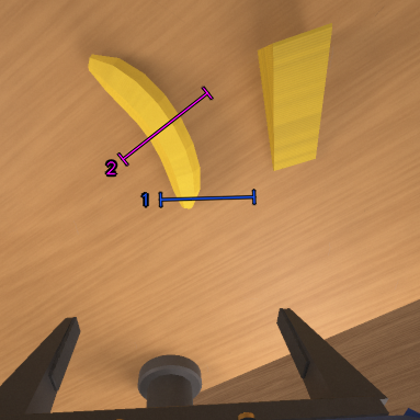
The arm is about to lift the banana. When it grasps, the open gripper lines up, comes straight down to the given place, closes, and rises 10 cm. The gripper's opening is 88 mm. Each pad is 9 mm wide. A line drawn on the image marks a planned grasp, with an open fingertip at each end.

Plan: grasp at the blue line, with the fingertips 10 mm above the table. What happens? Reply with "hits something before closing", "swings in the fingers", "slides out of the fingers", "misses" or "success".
slides out of the fingers
